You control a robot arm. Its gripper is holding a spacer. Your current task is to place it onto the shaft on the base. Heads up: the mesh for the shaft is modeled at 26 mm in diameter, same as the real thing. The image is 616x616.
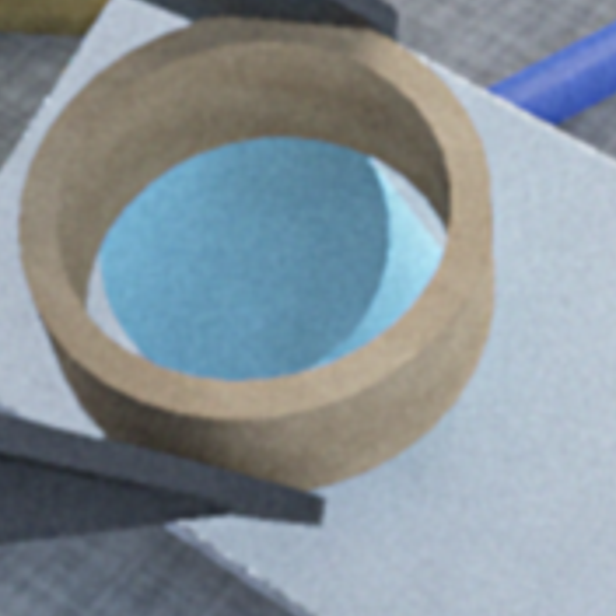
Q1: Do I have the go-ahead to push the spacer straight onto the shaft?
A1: No. Tilt the spacer's rear end 9 degrees left and 15 degrees down in the image, pivoting on its leading end. Move the spacer 4 mm left and 6 mm up in the image. Then slide it straight on.
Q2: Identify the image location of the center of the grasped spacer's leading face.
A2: x=270, y=293
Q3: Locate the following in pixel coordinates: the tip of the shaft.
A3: x=242, y=240
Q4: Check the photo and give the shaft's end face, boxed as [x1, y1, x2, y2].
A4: [99, 97, 390, 388]
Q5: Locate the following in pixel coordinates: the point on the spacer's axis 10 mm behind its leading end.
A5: x=256, y=230
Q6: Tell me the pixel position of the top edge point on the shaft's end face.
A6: x=240, y=97
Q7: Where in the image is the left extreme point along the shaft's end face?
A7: x=99, y=252
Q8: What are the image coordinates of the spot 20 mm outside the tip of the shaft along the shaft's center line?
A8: x=170, y=173
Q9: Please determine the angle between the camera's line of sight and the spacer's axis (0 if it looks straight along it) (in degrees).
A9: 30 degrees
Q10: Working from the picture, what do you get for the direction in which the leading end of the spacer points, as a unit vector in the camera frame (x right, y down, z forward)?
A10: [0.15, 0.50, 0.85]
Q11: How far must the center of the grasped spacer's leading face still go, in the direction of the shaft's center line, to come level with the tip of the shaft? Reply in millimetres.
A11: 6 mm
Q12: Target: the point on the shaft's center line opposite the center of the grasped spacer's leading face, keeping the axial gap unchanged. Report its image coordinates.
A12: x=223, y=222
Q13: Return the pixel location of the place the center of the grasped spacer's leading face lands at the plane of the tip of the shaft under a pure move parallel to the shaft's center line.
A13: x=288, y=308
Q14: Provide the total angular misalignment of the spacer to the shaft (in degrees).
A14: 18 degrees
